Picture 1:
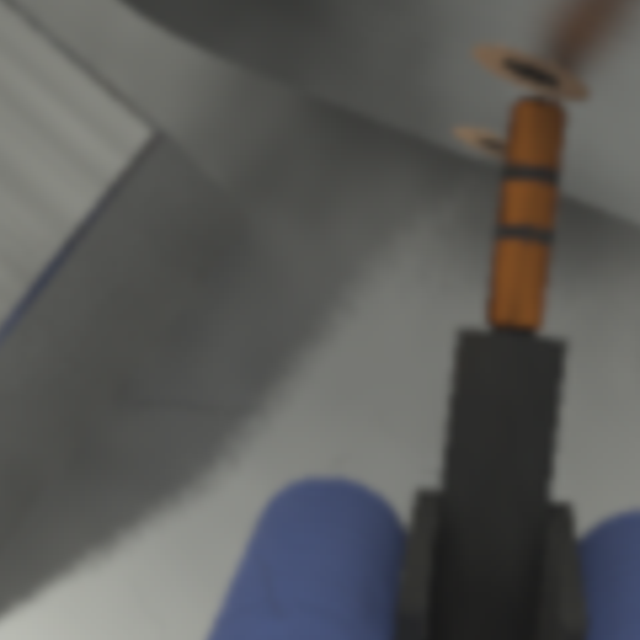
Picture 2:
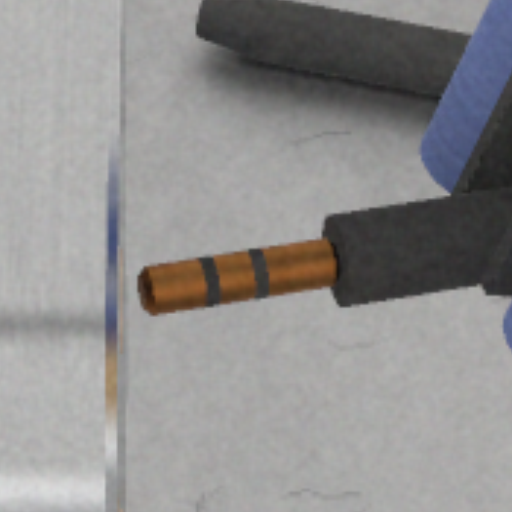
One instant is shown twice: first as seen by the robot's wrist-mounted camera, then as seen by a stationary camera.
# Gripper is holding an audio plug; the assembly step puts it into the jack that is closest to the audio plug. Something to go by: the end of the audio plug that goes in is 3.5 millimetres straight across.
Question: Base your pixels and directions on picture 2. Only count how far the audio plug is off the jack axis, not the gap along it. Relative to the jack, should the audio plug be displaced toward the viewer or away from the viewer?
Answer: Toward the viewer
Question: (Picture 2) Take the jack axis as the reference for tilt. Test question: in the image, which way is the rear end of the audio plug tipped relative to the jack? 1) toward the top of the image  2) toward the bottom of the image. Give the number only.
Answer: 1
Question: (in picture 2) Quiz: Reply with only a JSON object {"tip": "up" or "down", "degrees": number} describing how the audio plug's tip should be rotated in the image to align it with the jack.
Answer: {"tip": "up", "degrees": 9}
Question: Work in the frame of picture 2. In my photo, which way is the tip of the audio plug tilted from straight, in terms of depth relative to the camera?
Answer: Toward the camera
